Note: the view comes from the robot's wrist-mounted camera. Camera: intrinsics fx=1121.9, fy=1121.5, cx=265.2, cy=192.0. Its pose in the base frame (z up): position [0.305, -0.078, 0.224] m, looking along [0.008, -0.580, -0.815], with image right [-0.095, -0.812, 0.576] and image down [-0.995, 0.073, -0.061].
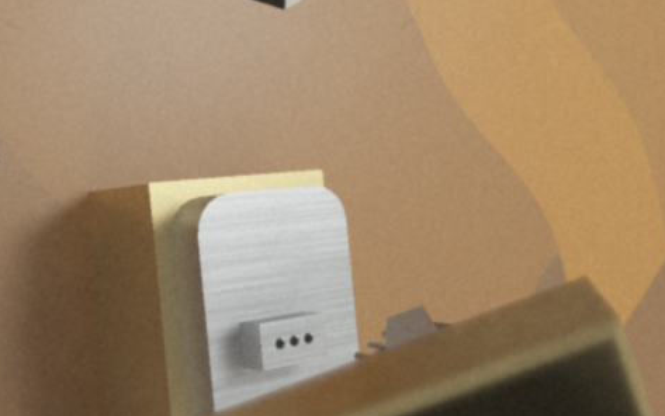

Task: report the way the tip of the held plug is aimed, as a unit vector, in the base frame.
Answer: [0.04, 0.00, -1.00]

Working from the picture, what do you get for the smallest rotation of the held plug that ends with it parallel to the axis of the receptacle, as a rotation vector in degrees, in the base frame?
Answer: [0, 3, 0]

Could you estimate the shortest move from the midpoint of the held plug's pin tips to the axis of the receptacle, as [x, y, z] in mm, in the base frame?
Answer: [-1.5, -5.2, 0.0]

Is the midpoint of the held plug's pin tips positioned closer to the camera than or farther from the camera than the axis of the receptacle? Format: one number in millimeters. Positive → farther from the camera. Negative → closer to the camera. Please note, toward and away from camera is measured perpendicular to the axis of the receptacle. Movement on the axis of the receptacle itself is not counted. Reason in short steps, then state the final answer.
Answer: Tip at (370, 345), receptacle at (294, 341)
Gap along the axis ≈ 29.2 mm
Pushed straight in, it lands at (272, 337)
Its miss has a component of 22.2 px closer to the camera
Scale that way ≈ 4.13 px/mm
Offset = 22.2 / 4.13 = 5.4 mm
Answer: -5.4

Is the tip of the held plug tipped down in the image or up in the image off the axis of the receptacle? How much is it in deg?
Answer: Up, 2 degrees

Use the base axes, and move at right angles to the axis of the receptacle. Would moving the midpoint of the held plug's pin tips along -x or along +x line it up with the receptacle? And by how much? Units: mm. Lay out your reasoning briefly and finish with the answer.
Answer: Move down in the image ≈ 0.3 mm, along [-0.98, 0.21, 0.00]
Move farther from the camera ≈ 5.4 mm, along [-0.21, -0.98, 0.00]
x: 0.3 × -0.98 + 5.4 × -0.21 = -1.4 mm
Answer: -x, 1.4 mm

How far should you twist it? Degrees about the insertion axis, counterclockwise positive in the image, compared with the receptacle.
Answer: -22
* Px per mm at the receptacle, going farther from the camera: 4.1
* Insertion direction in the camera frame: [-0.58, 0.06, 0.81]
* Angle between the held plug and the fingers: 39 degrees
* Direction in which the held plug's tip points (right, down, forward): [-0.58, 0.02, 0.81]
